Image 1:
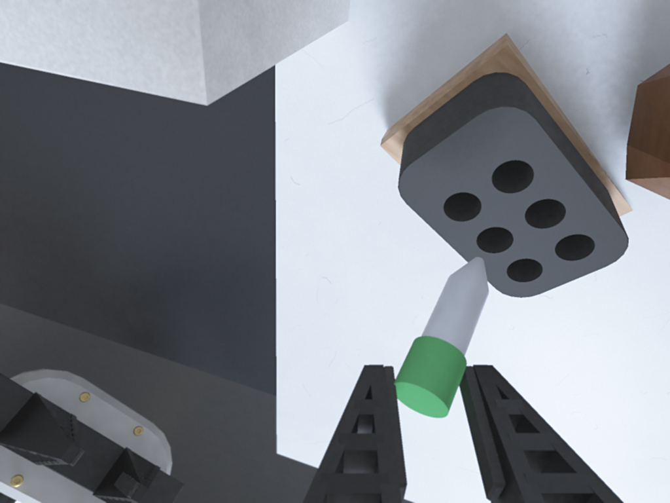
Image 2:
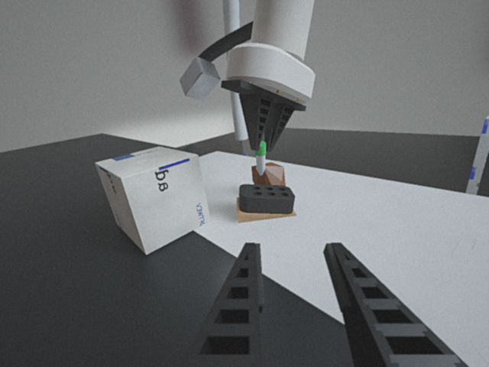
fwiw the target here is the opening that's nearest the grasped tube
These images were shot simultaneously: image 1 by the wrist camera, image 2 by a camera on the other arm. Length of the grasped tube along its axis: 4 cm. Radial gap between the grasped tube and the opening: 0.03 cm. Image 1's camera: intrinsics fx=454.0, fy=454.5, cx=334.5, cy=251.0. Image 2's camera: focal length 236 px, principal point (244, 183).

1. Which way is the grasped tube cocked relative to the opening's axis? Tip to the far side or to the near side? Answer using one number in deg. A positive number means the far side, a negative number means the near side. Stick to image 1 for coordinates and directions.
-2

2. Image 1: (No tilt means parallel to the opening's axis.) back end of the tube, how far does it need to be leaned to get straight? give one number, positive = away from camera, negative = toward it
-2°

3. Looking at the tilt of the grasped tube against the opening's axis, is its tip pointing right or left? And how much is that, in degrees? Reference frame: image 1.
Right, 19°
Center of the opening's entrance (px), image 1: (462, 207)
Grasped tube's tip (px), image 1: (479, 260)
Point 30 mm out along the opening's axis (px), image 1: (465, 284)
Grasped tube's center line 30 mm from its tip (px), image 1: (436, 360)
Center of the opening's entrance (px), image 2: (257, 193)
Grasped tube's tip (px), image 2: (260, 174)
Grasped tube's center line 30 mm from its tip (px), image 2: (260, 152)
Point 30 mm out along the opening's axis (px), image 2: (260, 168)
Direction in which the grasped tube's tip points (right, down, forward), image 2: [0.07, 0.78, 0.63]
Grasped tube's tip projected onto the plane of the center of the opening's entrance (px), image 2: (259, 192)
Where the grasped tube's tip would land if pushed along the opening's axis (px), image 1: (475, 206)
